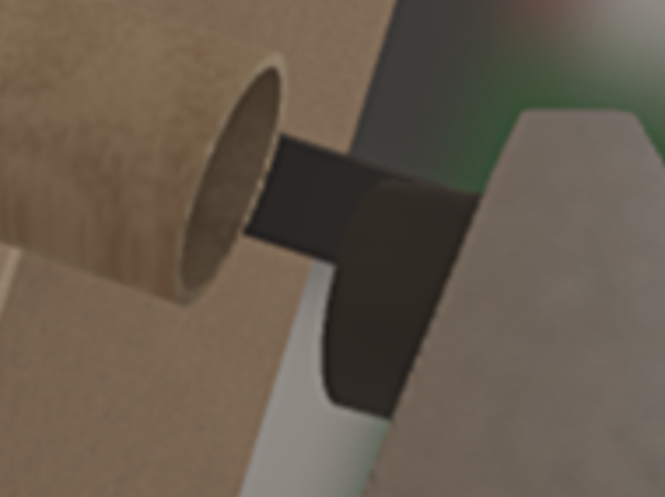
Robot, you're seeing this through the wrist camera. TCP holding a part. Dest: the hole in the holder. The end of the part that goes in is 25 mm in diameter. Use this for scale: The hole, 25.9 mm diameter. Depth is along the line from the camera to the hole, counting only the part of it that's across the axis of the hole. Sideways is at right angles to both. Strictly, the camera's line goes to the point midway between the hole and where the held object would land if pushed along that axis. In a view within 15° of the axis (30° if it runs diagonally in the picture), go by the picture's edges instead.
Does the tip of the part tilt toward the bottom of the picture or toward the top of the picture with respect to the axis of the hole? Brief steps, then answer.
Tip at [366, 290]
10 mm back along its center line: [452, 307]
If it were straight, that would be at [452, 319]
The difference has a component of 11.0 px toward the top of the picture
At about 9.95 px/mm, that's 11.0 / 9.95 = 1.1 mm
Its back end leans asin(1.1 / 10) = 6° that way, so its tip points toward the bottom of the picture
Answer: Down
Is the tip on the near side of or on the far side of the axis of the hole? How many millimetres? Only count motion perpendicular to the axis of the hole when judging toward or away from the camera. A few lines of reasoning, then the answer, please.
Tip at [366, 290], hole at [234, 176]
Gap along the axis ≈ 19.0 mm
Pushed straight in, it lands at [206, 236]
Its miss has a component of 4.2 px to the near side
Scale that way ≈ 2.21 px/mm
Offset = 4.2 / 2.21 = 1.9 mm
Answer: Near side, 1.9 mm
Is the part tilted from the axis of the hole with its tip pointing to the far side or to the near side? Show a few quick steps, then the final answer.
If it were straight, the part would be seen about 83° from end-on
It's seen about 71° from end-on
Its back end leans 83 - 71 = 12° to the near side, so its tip points to the far side
Answer: Far side
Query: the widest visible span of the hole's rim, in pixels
239 px
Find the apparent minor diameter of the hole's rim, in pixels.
56 px
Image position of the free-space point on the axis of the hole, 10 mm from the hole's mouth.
[315, 203]
